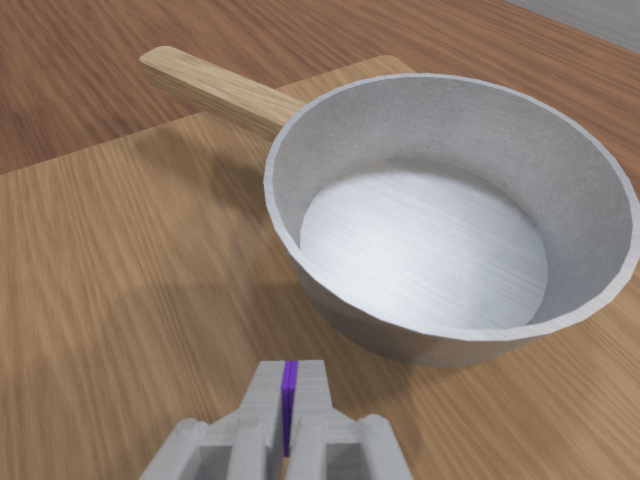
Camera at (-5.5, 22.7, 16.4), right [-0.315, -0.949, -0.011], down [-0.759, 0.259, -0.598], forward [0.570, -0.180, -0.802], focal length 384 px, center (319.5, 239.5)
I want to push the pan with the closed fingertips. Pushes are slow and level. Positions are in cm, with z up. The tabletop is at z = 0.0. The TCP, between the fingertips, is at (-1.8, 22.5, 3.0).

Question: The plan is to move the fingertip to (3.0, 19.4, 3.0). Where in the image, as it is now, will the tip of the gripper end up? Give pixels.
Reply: (332, 255)

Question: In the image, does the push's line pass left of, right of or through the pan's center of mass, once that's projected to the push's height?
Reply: Left of it

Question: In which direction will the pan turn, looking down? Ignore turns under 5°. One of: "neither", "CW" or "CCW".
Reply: CW

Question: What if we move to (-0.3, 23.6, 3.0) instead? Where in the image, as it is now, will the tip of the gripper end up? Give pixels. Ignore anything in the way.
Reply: (252, 361)
